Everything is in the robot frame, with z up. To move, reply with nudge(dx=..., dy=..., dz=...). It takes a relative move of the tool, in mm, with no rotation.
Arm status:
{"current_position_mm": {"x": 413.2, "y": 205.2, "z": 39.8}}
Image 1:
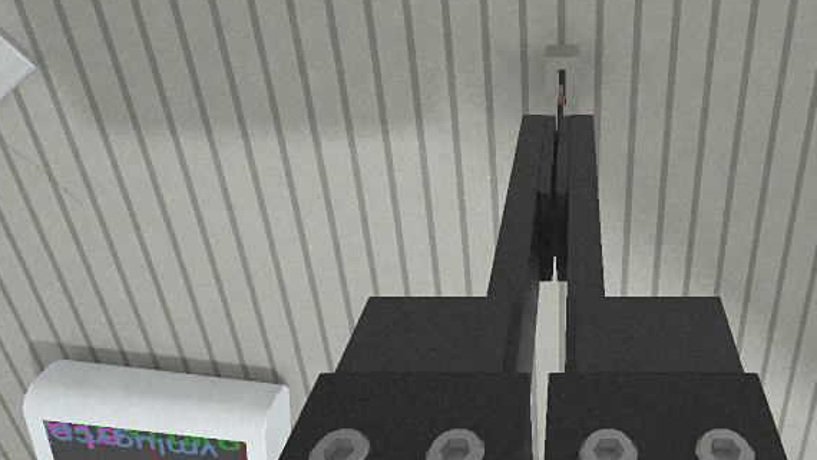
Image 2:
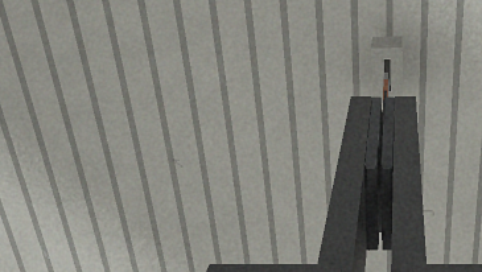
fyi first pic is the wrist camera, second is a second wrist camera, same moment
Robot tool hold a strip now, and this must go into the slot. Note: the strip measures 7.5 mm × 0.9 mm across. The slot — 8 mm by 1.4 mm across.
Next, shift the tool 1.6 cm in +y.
nudge(dx=0.0, dy=16.0, dz=0.0)
